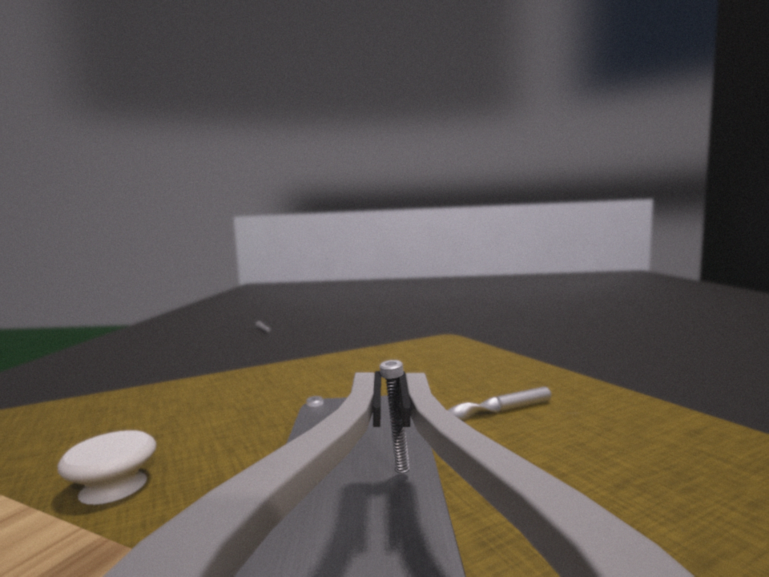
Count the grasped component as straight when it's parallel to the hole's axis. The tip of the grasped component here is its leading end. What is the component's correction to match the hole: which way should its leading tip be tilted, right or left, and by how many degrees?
Left, 4 degrees
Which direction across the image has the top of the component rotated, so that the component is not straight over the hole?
Left
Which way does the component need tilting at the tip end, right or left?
Left
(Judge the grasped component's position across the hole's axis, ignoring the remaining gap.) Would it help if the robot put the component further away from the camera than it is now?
Yes
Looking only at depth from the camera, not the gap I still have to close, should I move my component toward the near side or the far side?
Toward the far side.
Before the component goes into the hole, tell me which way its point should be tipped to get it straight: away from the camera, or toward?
Toward
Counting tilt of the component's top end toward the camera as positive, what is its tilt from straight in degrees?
3°
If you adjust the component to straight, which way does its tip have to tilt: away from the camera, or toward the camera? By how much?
Toward the camera, 3 degrees
